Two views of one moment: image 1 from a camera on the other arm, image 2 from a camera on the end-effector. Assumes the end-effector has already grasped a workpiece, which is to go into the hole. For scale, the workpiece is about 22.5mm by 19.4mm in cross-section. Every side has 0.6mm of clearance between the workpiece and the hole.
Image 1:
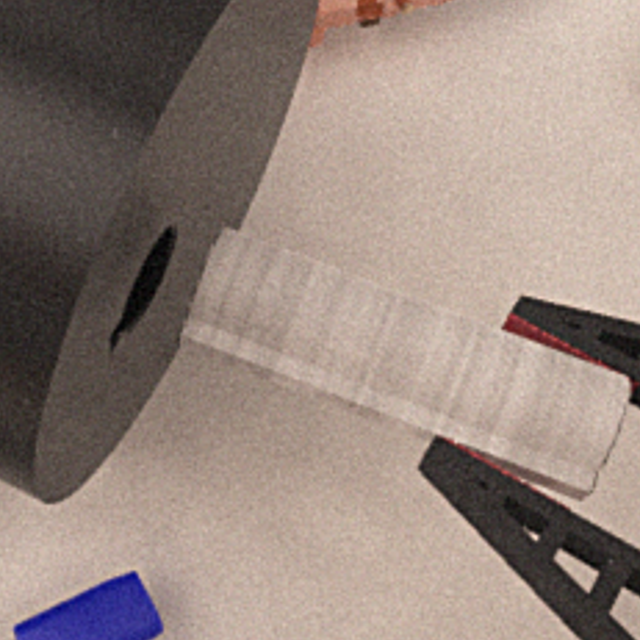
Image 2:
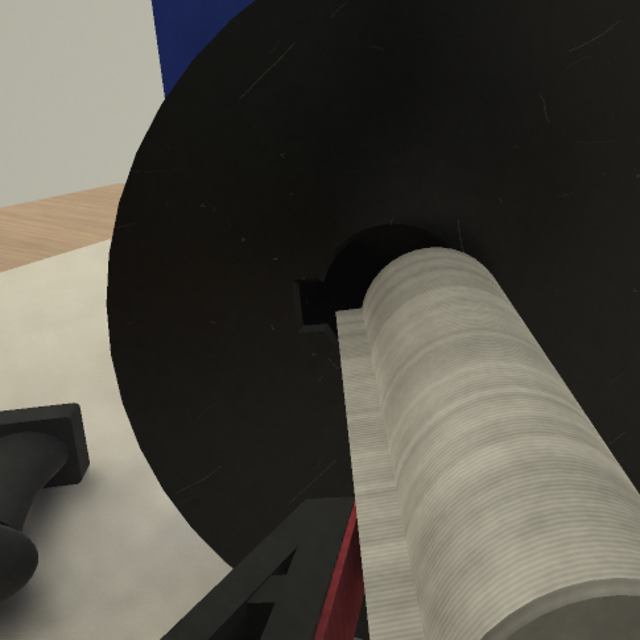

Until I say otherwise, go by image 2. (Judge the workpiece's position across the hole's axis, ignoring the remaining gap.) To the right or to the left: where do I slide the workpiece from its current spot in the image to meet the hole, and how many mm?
To the left, 5 mm

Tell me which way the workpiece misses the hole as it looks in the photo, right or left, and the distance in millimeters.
Right, 5 millimeters

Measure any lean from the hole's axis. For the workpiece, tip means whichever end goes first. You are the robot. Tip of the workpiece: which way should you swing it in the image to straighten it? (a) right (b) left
a

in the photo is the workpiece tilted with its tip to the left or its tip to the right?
left
